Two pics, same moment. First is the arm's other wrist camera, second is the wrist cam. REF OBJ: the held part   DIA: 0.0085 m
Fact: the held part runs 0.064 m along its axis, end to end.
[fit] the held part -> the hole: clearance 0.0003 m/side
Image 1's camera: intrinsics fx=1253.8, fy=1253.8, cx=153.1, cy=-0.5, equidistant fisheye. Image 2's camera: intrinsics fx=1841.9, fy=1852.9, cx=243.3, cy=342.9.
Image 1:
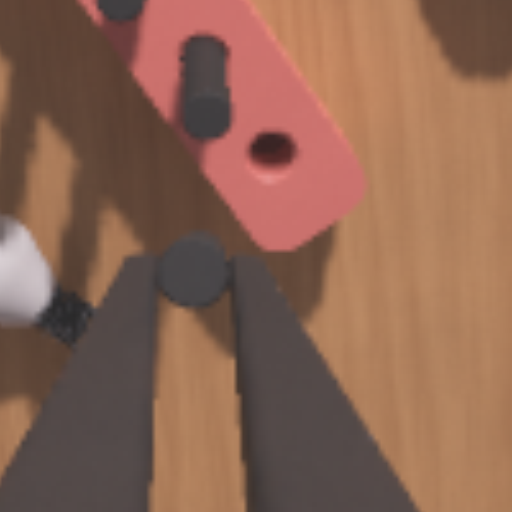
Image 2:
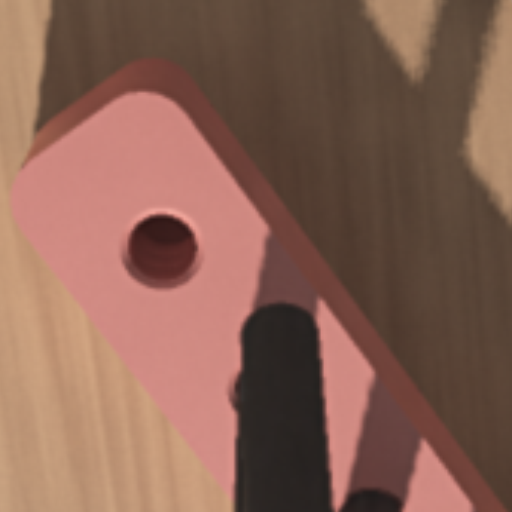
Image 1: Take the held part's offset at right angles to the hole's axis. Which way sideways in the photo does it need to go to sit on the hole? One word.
right

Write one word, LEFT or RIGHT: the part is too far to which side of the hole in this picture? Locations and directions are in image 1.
LEFT

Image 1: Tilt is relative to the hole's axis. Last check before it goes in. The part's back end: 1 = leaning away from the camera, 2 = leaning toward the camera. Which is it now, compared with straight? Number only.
2

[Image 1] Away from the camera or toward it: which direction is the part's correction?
Toward the camera.
